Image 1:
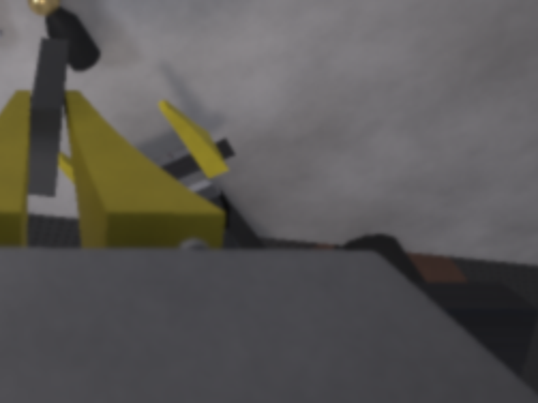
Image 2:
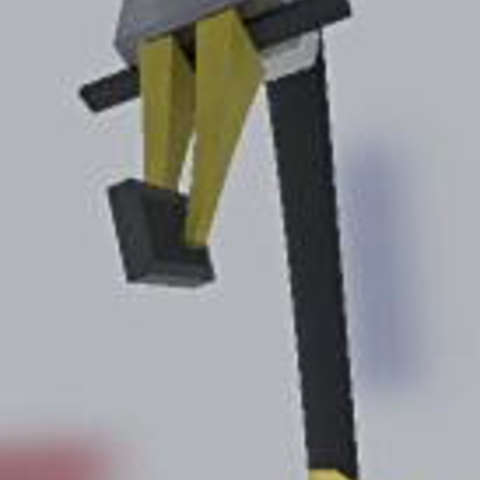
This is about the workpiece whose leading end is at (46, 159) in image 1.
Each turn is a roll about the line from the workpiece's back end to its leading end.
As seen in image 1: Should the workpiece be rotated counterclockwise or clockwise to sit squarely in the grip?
Counterclockwise
